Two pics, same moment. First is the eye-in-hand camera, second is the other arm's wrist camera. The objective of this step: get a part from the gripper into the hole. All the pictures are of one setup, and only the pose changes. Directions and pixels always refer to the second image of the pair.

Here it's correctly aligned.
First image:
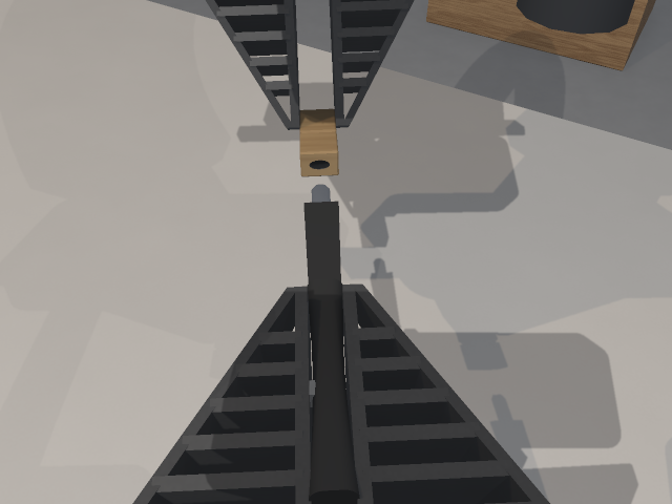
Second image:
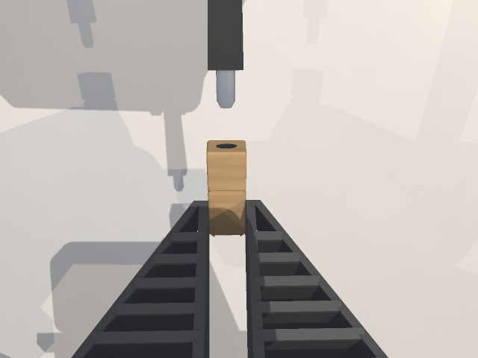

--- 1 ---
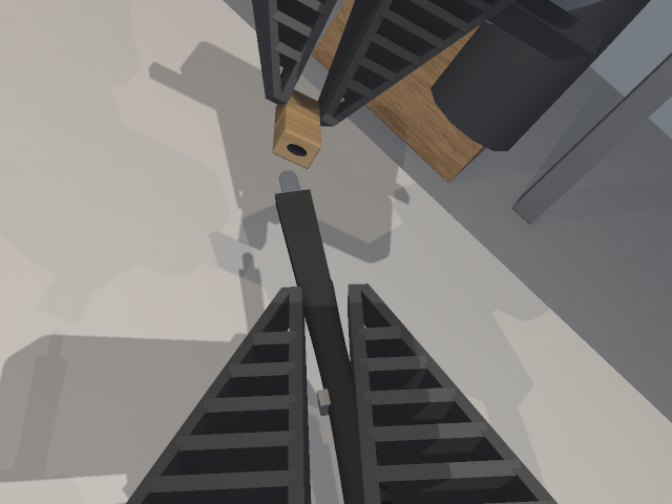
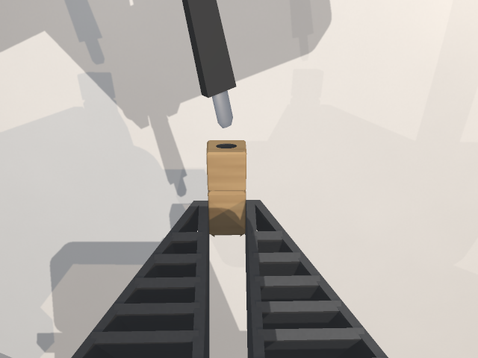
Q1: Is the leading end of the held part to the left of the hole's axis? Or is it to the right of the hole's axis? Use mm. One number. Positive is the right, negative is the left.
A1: 0.2
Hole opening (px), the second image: (226, 146)

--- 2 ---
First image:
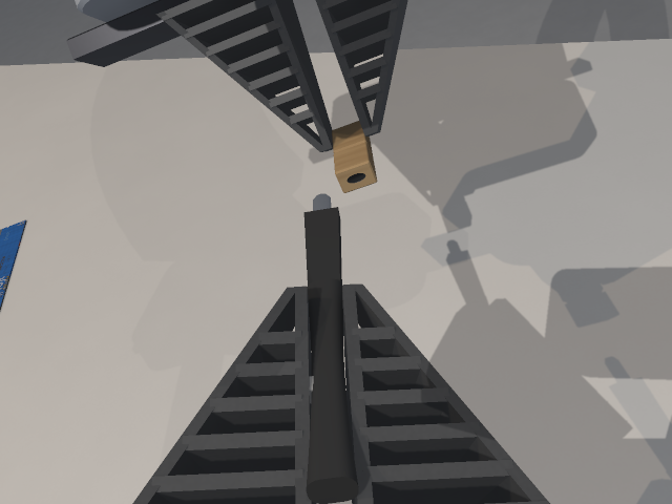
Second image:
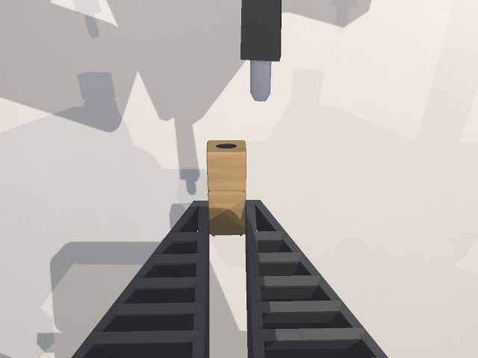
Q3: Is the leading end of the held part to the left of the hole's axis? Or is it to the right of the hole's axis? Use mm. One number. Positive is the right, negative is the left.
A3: 7.1
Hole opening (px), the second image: (226, 146)

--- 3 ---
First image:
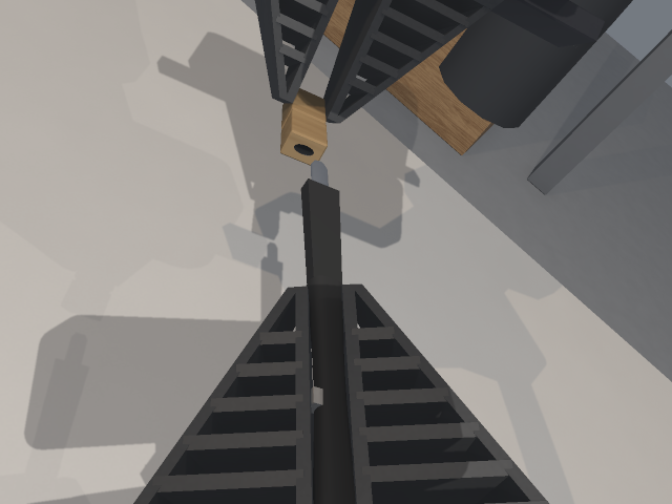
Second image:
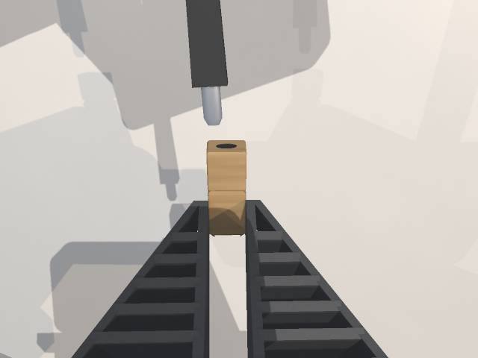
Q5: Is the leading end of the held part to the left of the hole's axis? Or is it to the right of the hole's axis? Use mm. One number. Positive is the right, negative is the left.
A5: -2.7
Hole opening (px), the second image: (226, 146)
